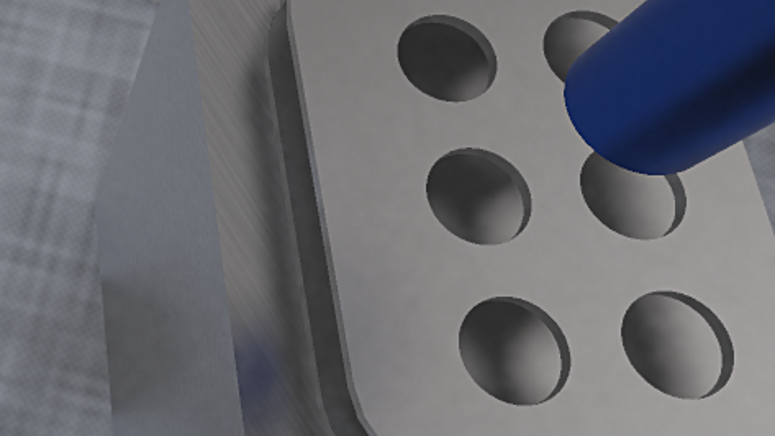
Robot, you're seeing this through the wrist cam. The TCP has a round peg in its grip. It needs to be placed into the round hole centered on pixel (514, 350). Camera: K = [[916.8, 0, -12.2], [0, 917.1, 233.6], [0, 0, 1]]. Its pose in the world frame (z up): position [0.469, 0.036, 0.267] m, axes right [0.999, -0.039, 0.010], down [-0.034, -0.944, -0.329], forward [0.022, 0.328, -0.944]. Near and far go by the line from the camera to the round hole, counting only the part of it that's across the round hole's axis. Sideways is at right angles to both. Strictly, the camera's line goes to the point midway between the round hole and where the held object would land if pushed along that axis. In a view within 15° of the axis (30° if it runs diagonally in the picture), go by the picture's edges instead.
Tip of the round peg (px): [640, 106]
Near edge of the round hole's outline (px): [469, 374]
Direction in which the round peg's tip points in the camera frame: [-0.01, 0.33, 0.94]
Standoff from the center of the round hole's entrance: 42.8 mm
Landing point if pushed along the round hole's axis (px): [433, 245]
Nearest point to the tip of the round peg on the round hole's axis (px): [771, 252]
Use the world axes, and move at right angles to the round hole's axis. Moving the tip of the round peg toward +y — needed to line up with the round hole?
No
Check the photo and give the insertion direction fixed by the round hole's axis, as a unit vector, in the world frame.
[0.00, 0.00, -1.00]
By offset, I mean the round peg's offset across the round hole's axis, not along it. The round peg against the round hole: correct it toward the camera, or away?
away
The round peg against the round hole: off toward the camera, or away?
toward the camera
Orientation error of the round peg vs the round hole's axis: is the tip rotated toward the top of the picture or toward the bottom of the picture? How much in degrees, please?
0 degrees
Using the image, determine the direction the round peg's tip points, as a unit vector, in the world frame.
[0.00, 0.00, -1.00]
